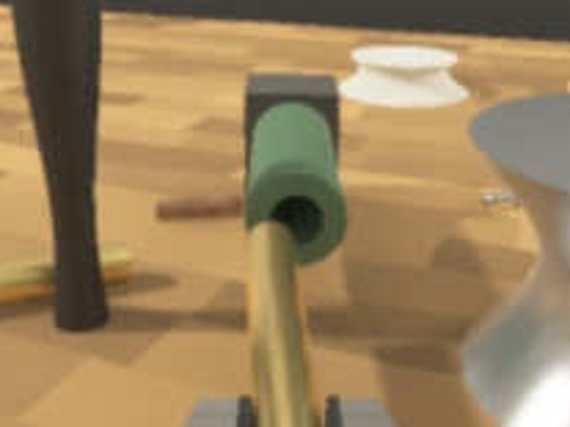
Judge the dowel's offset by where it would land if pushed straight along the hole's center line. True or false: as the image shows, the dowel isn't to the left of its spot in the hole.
False
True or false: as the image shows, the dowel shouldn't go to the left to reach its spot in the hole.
True
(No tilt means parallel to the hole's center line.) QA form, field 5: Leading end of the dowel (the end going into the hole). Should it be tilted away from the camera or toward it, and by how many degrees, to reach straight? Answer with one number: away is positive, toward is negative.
2°
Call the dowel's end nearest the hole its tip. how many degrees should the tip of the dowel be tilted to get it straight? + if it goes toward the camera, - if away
-2°
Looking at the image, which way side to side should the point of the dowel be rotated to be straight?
Right
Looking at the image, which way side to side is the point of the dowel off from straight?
Left
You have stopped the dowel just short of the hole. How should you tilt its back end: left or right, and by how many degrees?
Left, 3°
